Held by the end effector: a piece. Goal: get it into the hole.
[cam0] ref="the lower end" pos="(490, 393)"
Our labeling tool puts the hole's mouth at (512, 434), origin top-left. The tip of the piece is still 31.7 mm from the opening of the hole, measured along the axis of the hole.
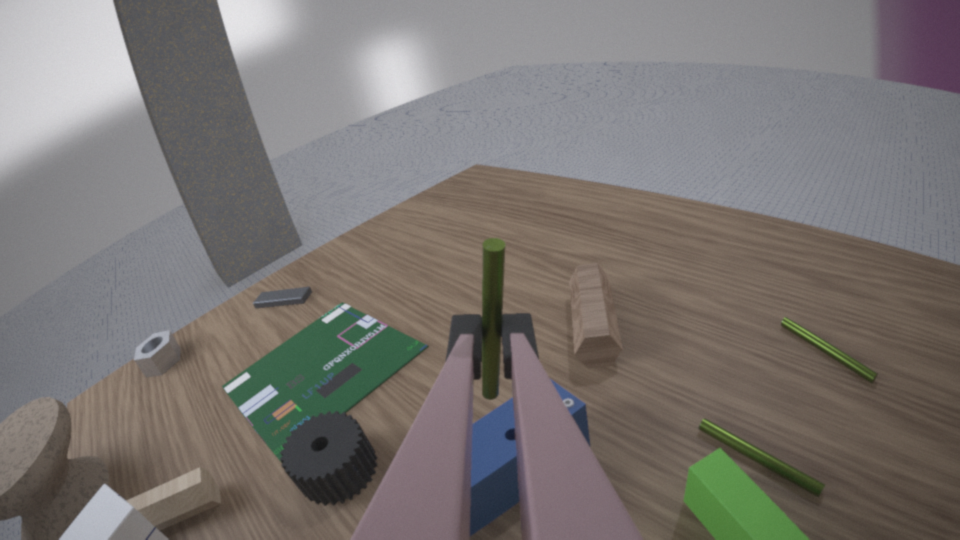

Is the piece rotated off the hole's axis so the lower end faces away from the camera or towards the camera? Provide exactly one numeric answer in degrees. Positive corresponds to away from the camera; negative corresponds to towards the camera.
11

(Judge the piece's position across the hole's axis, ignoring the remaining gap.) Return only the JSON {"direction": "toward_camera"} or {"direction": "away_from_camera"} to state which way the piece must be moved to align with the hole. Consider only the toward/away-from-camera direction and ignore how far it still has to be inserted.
{"direction": "away_from_camera"}

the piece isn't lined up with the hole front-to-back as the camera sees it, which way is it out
forward, toward the camera

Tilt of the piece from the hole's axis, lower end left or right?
left

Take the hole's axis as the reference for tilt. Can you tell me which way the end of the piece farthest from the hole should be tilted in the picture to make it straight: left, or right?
Left

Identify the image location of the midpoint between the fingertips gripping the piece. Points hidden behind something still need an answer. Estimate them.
(491, 324)

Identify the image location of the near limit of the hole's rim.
(514, 440)

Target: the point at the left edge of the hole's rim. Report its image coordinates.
(504, 436)

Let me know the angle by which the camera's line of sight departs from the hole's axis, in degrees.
41

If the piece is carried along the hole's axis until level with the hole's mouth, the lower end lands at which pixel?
(506, 444)

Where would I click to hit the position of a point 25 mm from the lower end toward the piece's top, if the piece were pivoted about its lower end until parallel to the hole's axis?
(475, 342)
